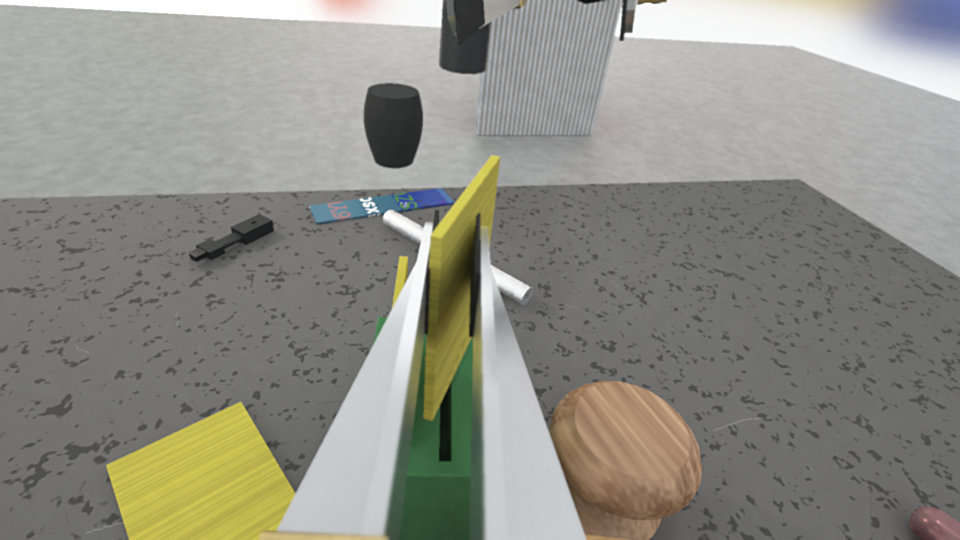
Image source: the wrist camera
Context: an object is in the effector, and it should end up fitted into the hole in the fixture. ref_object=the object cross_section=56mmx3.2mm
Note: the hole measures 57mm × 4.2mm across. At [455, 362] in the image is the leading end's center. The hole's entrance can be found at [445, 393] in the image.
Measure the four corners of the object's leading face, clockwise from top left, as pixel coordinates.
[474, 315], [481, 317], [432, 421], [423, 418]

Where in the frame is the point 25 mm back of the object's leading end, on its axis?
[460, 312]

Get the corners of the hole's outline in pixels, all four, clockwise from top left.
[441, 340], [451, 341], [451, 461], [438, 461]

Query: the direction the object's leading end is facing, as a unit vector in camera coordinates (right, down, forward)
[-0.09, 0.81, 0.58]

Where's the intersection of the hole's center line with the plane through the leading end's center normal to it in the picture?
[447, 373]

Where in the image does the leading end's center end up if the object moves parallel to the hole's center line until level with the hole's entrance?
[453, 382]

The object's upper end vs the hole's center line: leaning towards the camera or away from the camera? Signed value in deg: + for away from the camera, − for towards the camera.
-0.1

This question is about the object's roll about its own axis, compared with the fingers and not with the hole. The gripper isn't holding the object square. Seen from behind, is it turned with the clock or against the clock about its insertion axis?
It's turned with the clock.

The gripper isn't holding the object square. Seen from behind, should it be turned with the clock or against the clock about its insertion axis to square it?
It should be turned against the clock.

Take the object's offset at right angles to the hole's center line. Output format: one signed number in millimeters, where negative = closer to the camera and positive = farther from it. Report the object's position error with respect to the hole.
5.7

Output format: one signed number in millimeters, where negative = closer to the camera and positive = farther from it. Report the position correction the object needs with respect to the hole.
-5.7

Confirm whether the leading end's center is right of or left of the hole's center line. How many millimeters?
2.7 mm right

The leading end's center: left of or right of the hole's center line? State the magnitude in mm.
2.7 mm right

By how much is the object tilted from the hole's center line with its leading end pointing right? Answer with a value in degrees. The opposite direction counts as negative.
0.3

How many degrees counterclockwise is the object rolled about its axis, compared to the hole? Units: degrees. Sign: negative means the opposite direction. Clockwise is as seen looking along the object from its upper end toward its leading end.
-19.8
